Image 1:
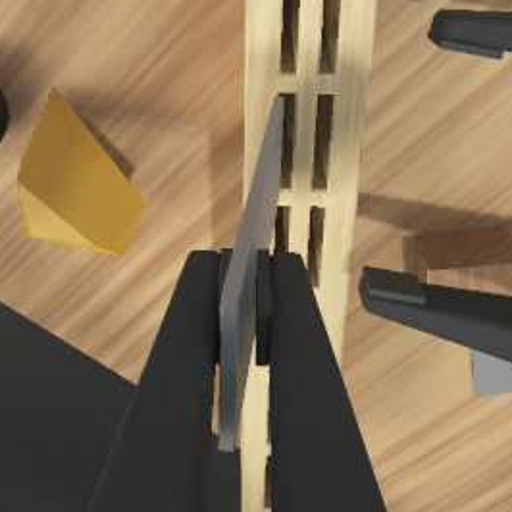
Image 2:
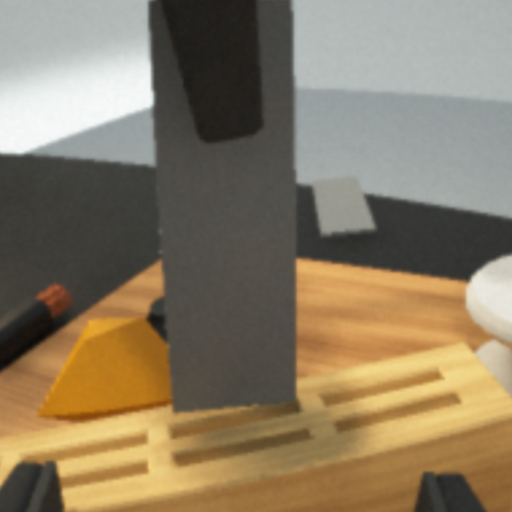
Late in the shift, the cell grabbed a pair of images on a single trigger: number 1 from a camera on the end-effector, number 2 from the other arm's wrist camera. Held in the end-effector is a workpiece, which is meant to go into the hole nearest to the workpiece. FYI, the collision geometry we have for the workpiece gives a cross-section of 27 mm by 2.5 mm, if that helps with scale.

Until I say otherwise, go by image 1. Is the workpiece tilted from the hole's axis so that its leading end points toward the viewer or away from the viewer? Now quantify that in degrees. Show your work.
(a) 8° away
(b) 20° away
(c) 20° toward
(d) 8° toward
Leading end at [277, 145]
50 mm back along its center line: [255, 248]
If it were straight, that would be at [283, 277]
The difference has a component of 28.0 px toward the viewer
At about 4.16 px/mm, that's 28.0 / 4.16 = 6.7 mm
Its rear end leans asin(6.7 / 50) = 8° that way, so its leading end points away from the viewer
Answer: a

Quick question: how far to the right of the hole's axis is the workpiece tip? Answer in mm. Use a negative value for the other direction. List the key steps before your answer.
Leading end at [277, 145], hole at [285, 144]
Gap along the axis ≈ 1.9 mm
Pushed straight in, it lands at [277, 142]
Its miss has a component of 8.4 px to the left
Scale that way ≈ 3.86 px/mm
Offset = 8.4 / 3.86 = 2.2 mm
Answer: -2.2

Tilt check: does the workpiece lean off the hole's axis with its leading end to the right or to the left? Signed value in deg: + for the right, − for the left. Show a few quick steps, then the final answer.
Leading end at [277, 145]
50 mm back along its center line: [255, 248]
If it were straight, that would be at [283, 277]
The difference has a component of 26.1 px to the left
At about 5.26 px/mm, that's 26.1 / 5.26 = 5.0 mm
Its rear end leans asin(5.0 / 50) = 6° that way, so its leading end points to the right
Answer: 6

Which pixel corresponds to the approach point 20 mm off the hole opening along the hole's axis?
[288, 187]

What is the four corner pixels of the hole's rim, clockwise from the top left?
[279, 94], [295, 94], [291, 190], [275, 190]

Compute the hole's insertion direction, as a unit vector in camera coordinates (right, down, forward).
[0.01, -0.44, 0.90]

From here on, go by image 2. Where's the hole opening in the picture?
[234, 418]

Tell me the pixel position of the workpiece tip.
[234, 405]

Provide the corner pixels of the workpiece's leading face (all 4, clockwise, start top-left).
[172, 408], [293, 397], [296, 402], [173, 413]

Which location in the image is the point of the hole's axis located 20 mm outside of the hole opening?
[220, 340]

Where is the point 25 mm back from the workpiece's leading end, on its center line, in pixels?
[230, 297]

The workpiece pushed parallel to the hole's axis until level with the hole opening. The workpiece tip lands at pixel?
[235, 412]
